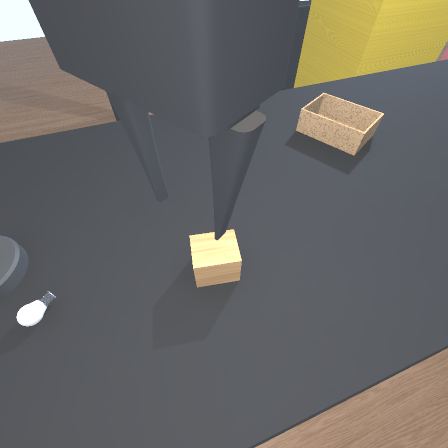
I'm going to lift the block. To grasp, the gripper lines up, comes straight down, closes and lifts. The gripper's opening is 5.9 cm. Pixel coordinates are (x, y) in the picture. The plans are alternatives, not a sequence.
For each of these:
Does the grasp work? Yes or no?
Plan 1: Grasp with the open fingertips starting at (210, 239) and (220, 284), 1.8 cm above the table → Yes
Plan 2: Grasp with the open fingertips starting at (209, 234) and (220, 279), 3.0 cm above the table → Yes
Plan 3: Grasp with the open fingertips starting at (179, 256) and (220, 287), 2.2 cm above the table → No
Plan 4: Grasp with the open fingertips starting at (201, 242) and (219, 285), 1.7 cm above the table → Yes
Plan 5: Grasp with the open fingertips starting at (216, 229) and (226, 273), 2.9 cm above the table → Yes
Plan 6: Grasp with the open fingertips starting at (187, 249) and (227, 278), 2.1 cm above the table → No
